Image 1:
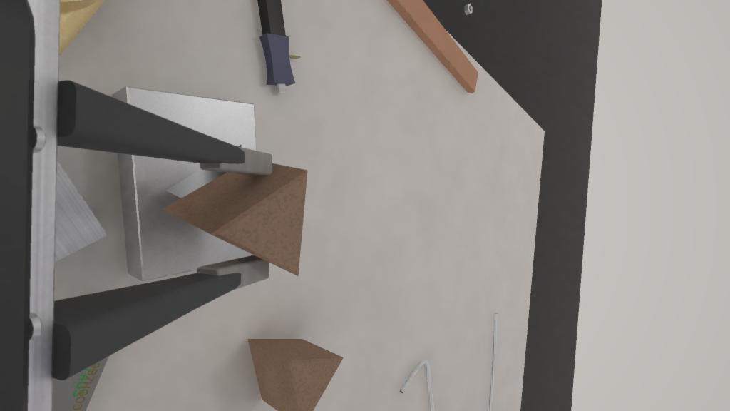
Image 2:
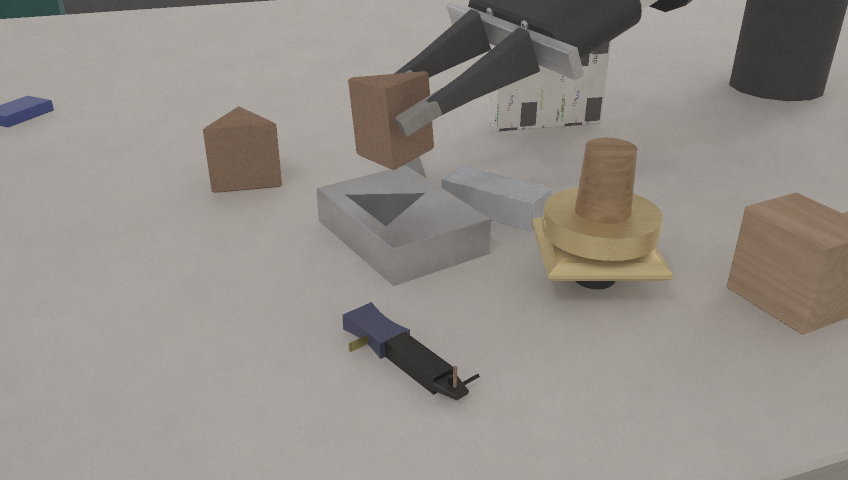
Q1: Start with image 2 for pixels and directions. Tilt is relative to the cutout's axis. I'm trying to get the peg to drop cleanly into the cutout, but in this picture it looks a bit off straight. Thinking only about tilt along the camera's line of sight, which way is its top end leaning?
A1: Away from the camera
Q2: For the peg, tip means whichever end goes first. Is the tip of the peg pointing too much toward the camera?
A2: Yes
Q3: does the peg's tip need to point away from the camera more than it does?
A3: yes
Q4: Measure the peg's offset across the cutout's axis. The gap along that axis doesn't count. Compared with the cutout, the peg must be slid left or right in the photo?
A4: Left
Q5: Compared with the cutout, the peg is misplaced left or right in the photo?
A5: Right
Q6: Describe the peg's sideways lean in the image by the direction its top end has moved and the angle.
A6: Left, 5°
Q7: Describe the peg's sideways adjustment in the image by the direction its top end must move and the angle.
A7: Right, 5°
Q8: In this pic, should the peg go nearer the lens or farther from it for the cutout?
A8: Nearer
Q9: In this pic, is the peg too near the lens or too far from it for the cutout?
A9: Too far
